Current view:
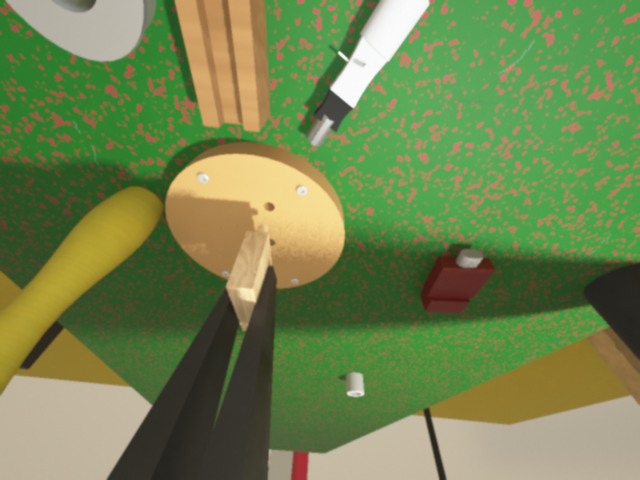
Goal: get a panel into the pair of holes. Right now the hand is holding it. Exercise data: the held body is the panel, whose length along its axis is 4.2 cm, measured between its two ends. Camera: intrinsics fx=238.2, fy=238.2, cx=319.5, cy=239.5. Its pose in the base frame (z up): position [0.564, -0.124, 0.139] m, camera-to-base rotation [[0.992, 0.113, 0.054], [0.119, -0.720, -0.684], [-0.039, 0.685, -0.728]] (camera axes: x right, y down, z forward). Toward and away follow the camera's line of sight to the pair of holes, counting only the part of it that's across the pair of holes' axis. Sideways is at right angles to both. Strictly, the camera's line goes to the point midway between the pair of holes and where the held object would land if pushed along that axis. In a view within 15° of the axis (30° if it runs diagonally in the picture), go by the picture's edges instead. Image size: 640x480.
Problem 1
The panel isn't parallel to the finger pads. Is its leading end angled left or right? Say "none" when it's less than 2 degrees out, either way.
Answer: none

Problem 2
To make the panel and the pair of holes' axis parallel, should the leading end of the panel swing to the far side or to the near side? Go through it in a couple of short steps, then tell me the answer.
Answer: If it were straight, the panel would be seen about 47° from end-on
It's seen about 49° from end-on
Its tail end leans 49 - 47 = 2° to the far side, so its leading end points to the near side
So: Far side

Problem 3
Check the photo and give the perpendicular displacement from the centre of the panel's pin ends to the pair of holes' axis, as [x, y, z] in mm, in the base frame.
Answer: [0.2, 4.7, 0.0]

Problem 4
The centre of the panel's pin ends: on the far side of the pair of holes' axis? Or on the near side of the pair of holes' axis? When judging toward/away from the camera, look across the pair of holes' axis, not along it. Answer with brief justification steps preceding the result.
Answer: Leading end at (265, 244), pair of holes at (269, 225)
Gap along the axis ≈ 11.1 mm
Pushed straight in, it lands at (269, 231)
Its miss has a component of 5.8 px to the far side
Scale that way ≈ 1.24 px/mm
Offset = 5.8 / 1.24 = 4.7 mm
So: Far side

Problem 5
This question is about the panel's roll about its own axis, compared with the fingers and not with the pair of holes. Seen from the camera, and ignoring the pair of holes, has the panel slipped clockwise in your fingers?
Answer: Yes

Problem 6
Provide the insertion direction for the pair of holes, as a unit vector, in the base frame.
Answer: [0.00, 0.00, -1.00]

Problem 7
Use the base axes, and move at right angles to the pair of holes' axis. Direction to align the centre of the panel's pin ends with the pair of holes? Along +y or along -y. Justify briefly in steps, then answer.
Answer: Move right ≈ -0.9 mm, along [0.97, -0.23, 0.00]
Move to the far side ≈ -4.7 mm, along [-0.23, -0.97, 0.00]
y: -0.9 × -0.23 + -4.7 × -0.97 = 4.8 mm
So: +y

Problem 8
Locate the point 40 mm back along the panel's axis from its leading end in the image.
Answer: (247, 309)

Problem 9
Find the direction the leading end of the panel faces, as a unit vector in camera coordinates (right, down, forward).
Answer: [0.05, -0.72, 0.69]

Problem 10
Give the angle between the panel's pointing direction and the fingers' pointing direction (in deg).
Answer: 3 degrees

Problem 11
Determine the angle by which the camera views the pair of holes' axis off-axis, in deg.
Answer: 42 degrees
